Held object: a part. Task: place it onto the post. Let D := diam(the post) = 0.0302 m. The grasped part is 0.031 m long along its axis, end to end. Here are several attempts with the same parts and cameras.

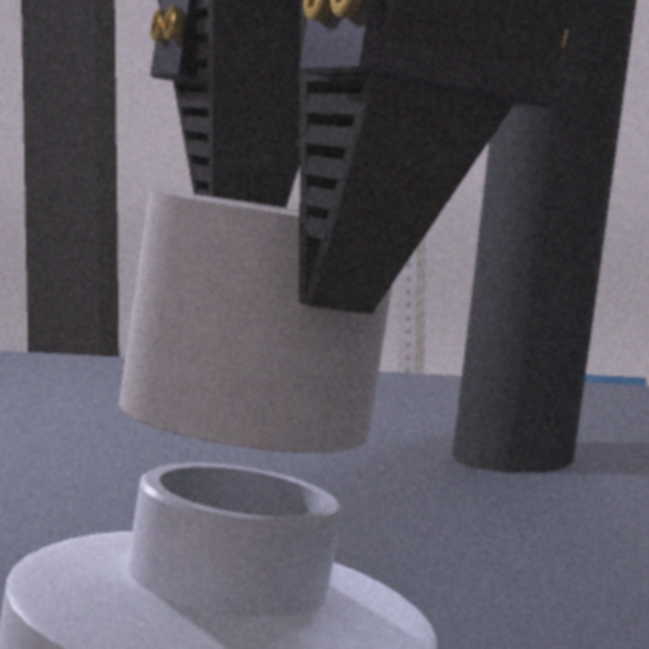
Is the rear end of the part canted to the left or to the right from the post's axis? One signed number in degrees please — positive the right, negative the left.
0
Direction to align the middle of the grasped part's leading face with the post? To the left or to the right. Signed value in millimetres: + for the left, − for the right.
-1
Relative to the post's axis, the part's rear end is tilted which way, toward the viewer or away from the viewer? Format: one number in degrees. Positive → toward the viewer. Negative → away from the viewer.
-1

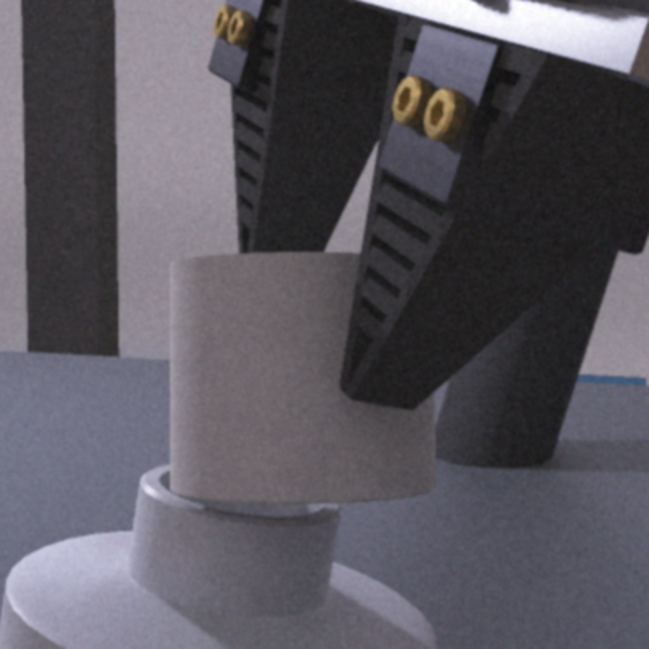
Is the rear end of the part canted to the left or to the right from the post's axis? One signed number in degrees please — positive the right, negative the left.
-10
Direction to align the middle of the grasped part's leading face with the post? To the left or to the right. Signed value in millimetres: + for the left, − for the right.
+9
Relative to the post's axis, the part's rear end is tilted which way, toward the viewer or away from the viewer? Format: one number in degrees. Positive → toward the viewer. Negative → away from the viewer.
-9

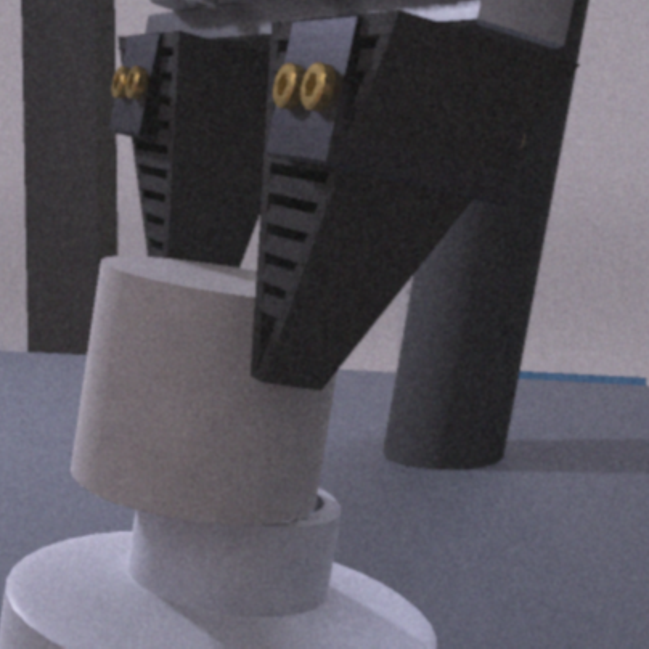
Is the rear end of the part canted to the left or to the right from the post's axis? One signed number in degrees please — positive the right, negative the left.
0
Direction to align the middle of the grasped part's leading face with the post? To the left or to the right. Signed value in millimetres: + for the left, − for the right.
-7
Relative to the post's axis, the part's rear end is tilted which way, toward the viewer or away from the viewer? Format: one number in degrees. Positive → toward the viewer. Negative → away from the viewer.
+1

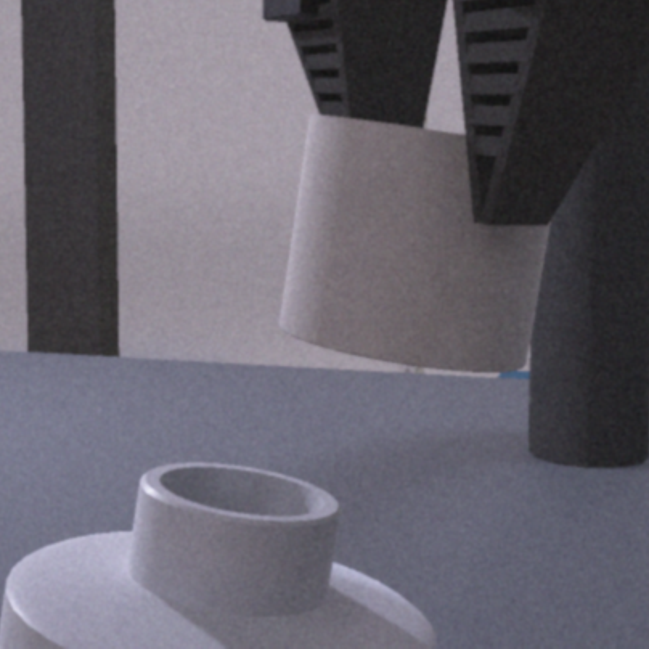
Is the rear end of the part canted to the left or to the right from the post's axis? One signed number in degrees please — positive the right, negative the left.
-1
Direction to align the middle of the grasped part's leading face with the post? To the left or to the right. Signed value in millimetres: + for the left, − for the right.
+20
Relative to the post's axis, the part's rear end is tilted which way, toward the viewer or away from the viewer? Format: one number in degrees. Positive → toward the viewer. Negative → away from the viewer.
+1

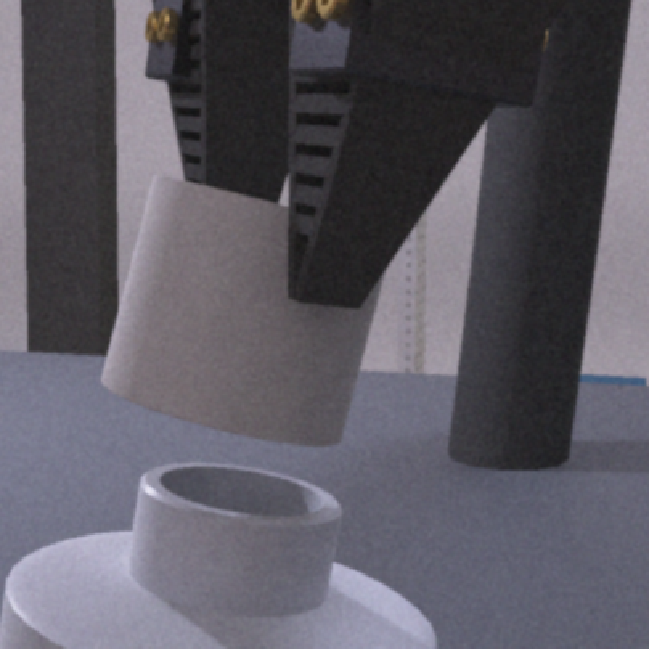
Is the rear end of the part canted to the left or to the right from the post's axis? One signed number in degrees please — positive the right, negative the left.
+6
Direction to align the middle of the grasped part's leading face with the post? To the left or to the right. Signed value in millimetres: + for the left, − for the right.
-5
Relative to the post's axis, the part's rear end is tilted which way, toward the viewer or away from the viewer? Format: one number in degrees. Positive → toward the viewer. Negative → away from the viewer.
-3

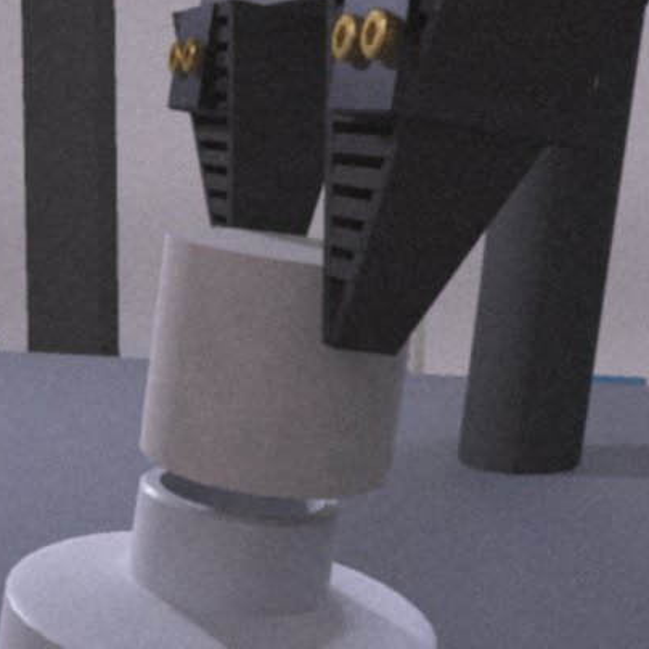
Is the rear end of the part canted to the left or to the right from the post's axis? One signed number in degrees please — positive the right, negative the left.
-1
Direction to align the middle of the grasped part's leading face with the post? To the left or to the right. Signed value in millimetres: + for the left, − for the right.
+3
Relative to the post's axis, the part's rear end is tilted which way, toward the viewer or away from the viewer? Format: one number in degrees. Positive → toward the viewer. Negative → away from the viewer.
+2
